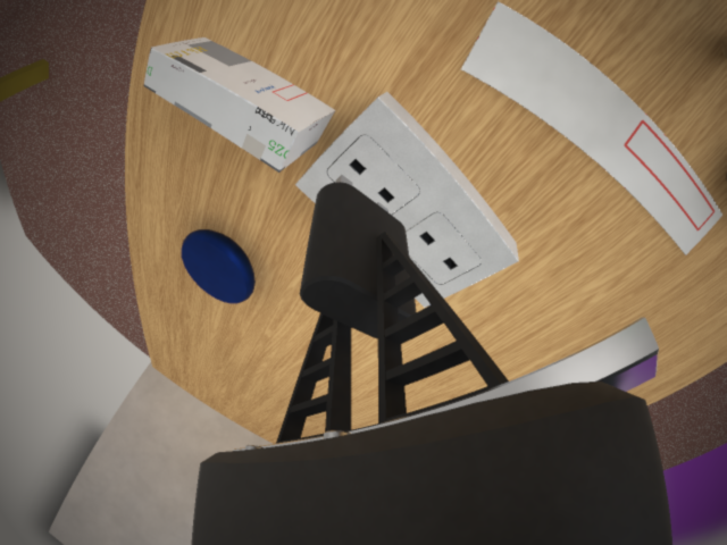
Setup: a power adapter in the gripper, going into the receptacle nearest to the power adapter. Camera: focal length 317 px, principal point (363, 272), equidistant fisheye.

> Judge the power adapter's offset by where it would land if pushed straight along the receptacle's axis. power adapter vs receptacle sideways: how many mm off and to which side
3.7 mm, right
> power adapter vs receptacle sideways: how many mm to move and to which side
3.7 mm, left
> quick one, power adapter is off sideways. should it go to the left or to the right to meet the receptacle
to the left
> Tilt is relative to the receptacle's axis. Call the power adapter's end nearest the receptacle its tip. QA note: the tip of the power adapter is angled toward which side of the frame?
Left
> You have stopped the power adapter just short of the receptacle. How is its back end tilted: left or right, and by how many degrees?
Right, 17°
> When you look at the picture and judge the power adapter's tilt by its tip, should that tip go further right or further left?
The tip should go further right.
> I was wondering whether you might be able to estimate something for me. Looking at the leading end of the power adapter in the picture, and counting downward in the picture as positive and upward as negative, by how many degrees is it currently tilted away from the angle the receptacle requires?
-7°
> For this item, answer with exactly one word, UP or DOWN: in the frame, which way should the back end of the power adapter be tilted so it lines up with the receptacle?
UP
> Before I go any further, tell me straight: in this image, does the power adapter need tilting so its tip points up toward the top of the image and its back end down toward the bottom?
No
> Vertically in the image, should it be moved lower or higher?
Lower
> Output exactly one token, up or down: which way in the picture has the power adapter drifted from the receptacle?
up
